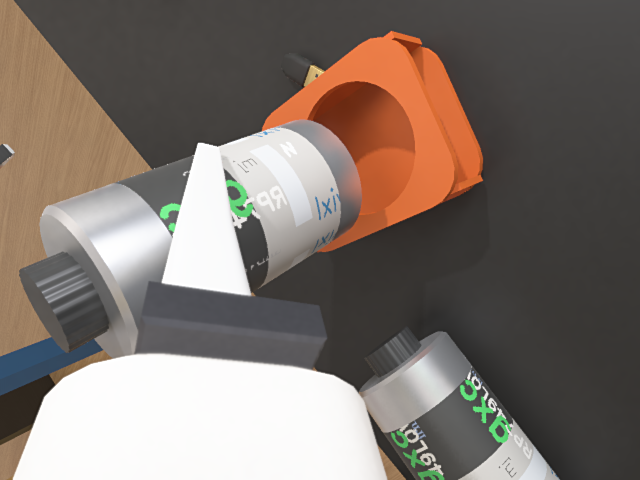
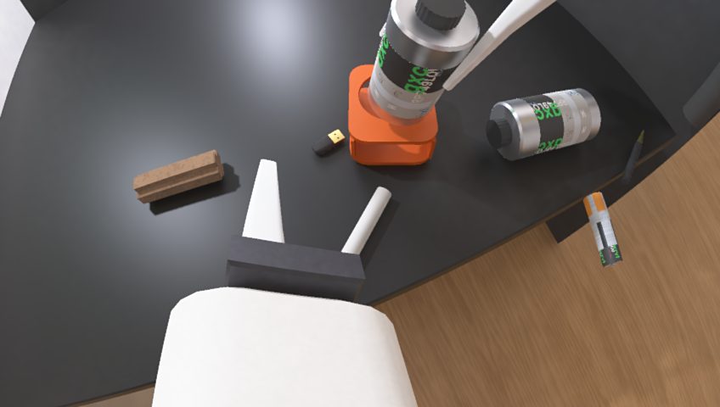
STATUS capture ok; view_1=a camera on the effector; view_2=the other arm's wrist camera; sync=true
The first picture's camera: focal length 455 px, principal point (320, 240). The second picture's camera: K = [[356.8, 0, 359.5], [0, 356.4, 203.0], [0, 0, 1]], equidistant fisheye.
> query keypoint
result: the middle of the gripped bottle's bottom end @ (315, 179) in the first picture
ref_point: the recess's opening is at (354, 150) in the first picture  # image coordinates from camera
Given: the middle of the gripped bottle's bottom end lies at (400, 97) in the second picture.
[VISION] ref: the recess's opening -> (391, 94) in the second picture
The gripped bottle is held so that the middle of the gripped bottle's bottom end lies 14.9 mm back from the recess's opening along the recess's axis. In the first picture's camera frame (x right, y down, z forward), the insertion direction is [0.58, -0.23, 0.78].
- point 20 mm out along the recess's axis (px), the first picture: (329, 154)
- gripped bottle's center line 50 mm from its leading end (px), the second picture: (414, 65)
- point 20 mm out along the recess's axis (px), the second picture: (392, 79)
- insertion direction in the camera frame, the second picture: [0.01, 0.41, 0.91]
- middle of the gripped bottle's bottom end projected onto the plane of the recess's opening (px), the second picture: (398, 108)
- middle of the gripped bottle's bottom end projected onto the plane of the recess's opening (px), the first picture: (333, 175)
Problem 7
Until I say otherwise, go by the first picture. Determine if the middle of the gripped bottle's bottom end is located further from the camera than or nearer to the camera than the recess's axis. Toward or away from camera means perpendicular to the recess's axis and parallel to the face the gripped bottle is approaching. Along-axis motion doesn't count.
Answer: further
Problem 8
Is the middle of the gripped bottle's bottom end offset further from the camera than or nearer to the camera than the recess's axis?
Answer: further
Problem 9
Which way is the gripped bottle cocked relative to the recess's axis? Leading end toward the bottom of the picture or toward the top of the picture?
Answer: up
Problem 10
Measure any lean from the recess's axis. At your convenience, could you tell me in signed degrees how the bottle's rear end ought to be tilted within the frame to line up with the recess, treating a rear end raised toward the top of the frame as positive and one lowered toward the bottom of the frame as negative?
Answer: +10°
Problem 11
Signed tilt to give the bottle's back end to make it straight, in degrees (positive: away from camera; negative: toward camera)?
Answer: -9°
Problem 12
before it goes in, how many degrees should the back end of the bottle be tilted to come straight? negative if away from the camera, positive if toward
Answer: +9°
